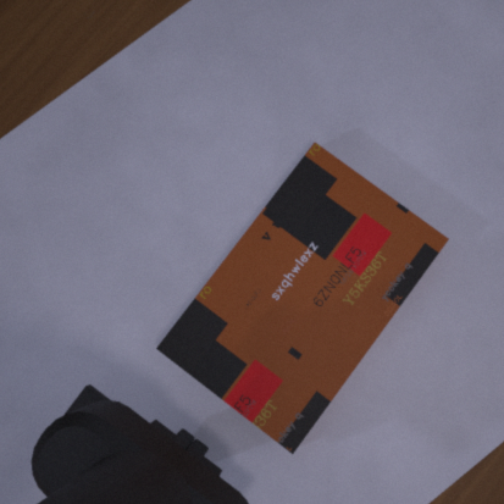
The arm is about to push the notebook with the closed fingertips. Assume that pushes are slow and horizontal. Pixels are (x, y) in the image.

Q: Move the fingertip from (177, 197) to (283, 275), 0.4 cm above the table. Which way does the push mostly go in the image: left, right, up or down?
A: right

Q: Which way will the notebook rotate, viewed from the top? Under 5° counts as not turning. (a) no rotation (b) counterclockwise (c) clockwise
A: a
